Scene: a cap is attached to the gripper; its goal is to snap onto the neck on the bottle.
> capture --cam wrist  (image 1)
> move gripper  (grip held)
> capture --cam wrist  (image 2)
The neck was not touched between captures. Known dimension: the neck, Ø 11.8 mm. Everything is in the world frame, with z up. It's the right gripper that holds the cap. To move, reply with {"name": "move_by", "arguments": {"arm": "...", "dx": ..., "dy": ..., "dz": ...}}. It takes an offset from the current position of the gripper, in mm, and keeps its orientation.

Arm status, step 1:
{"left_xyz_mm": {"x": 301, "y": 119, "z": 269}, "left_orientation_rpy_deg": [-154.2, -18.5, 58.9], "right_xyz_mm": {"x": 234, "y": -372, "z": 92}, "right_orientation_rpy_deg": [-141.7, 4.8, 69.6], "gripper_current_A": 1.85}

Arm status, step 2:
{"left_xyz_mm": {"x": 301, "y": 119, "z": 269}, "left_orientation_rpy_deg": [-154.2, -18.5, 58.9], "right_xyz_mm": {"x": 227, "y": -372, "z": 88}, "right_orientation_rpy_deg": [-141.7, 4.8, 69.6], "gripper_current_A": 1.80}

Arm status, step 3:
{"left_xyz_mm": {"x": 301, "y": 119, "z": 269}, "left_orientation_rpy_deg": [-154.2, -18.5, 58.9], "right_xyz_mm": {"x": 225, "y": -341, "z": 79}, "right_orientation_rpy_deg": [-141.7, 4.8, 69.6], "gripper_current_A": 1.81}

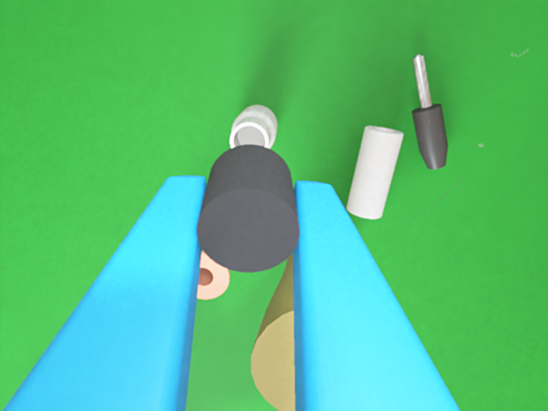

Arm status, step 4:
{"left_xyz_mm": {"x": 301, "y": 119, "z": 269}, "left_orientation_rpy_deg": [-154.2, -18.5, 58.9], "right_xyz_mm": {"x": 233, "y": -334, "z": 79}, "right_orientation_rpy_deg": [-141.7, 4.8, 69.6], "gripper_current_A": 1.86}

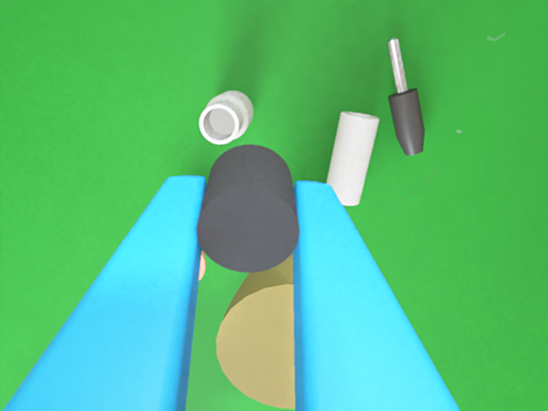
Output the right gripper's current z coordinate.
79

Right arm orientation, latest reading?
[-141.7, 4.8, 69.6]

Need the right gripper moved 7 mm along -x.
{"name": "move_by", "arguments": {"arm": "right", "dx": -7, "dy": 0, "dz": 0}}
